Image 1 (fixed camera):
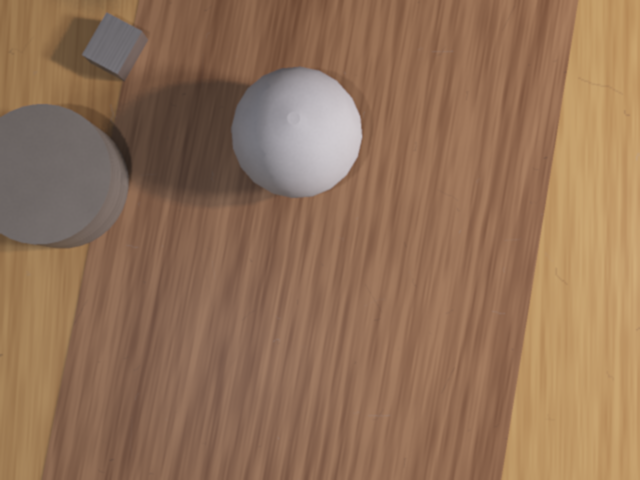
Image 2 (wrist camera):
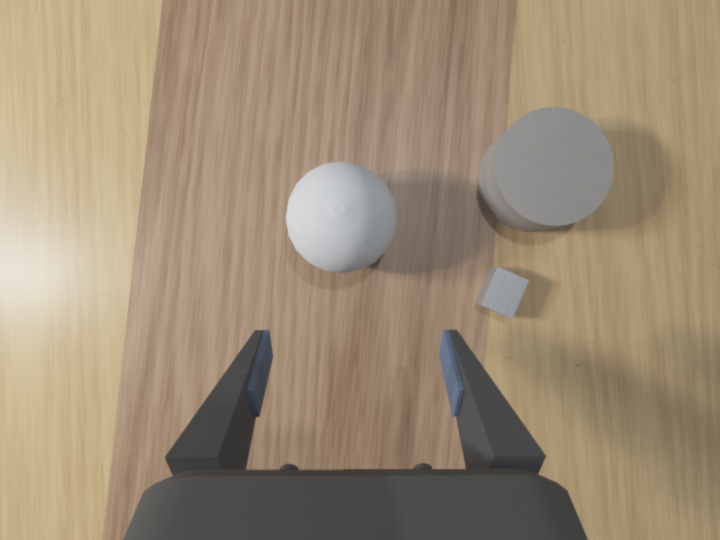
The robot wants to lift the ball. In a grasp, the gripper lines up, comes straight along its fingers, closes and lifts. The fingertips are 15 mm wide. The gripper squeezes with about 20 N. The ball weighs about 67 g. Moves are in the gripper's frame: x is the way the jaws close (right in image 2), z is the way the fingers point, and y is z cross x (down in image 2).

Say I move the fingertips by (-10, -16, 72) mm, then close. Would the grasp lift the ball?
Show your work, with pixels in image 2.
Open fingertips: (272, 224) and (403, 225)
Their height above the table: 37 mm
Way in: clear.
The fingers overlap it by 21 mm from their tips.
Width at the pads: 55 mm
Once gripped, the pads press on it about 15° from head-on.
Weight: about 67 g
Center of mass: (341, 218)
The pads can hold that.
Answer: Yes.

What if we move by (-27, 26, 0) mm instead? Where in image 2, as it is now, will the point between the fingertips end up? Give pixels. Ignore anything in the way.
(294, 385)

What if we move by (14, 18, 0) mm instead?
(388, 372)
